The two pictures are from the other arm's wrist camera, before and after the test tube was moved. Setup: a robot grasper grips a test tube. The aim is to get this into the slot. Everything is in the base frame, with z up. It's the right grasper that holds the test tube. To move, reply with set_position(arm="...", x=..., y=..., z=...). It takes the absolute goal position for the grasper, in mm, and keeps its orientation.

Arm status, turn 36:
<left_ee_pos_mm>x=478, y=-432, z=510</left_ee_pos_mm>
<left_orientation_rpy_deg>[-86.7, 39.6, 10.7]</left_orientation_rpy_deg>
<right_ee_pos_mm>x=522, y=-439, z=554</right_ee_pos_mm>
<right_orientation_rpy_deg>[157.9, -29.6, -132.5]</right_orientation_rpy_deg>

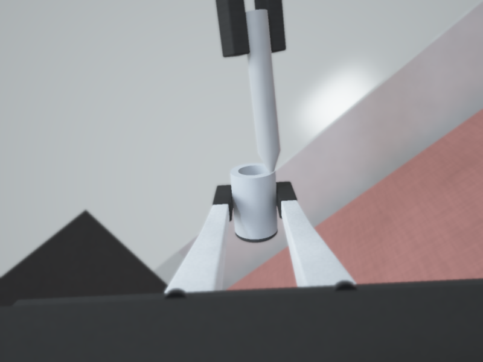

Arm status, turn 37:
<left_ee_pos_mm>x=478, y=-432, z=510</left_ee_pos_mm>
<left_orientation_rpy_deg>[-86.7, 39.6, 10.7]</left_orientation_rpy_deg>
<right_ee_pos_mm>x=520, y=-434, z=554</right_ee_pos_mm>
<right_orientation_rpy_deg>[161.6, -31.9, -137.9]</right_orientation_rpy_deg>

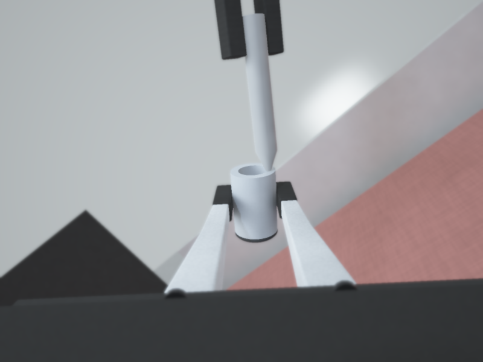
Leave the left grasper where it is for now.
set_position(arm="left", x=478, y=-432, z=510)
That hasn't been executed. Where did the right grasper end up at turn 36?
x=522, y=-439, z=554
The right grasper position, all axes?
x=520, y=-434, z=554
